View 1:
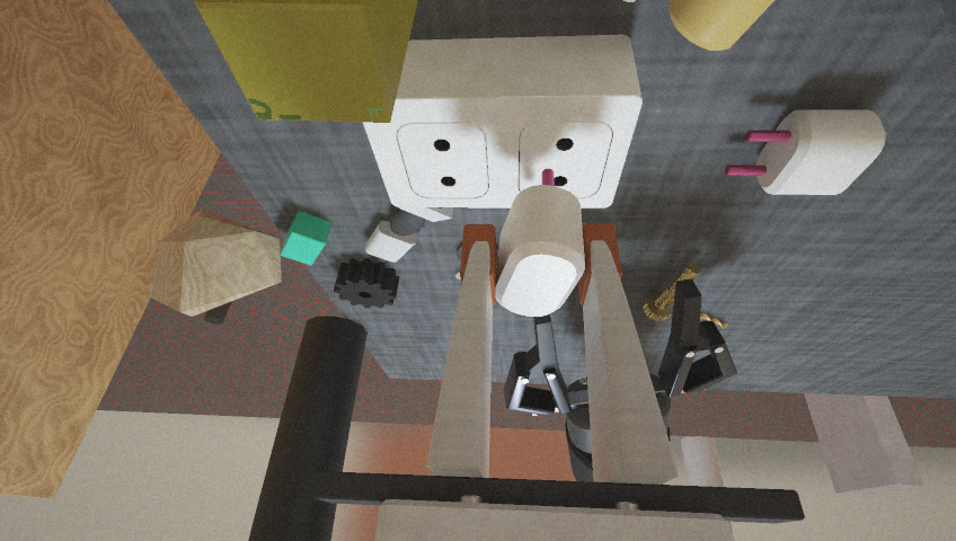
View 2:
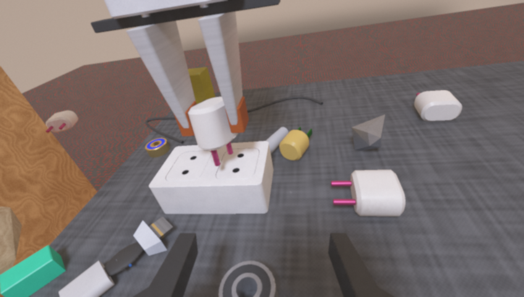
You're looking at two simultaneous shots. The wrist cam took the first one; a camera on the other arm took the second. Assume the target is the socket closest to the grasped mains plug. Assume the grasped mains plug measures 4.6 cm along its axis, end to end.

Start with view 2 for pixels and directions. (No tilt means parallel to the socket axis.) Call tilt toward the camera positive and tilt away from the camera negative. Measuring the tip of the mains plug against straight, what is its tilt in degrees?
+10°

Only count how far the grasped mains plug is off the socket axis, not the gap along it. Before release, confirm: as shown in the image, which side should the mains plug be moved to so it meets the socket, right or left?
Right

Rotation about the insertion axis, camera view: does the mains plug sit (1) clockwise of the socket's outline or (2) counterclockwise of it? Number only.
1

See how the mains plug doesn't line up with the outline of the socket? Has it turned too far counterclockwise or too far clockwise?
clockwise

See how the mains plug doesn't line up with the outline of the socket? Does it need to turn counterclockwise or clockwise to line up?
counterclockwise

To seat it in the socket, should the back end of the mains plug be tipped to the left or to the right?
left

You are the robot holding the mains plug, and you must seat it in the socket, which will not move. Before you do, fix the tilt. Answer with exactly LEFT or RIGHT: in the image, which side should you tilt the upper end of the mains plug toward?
LEFT

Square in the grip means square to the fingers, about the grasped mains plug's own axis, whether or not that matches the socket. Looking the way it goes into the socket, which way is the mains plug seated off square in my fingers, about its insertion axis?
Clockwise

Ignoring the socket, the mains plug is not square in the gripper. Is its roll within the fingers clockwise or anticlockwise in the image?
Clockwise

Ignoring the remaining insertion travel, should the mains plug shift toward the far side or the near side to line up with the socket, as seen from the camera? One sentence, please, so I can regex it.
It should shift toward the far side.
